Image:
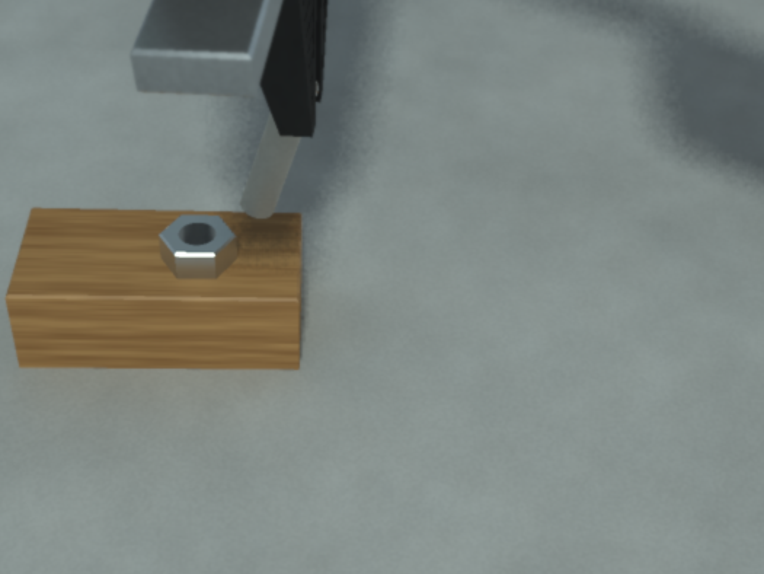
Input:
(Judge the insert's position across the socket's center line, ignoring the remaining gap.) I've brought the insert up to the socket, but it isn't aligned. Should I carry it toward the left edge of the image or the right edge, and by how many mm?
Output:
The left edge, 11.6 mm
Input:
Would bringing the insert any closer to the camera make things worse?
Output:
No
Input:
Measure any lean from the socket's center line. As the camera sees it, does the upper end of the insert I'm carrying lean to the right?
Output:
Yes
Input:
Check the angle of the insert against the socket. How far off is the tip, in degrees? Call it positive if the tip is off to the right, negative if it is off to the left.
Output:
-15.3°
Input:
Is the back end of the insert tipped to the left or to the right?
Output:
right
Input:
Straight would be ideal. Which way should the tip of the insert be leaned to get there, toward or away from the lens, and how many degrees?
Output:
Toward the lens, 7.8°
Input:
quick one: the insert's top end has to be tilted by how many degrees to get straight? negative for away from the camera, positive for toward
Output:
-7.8°
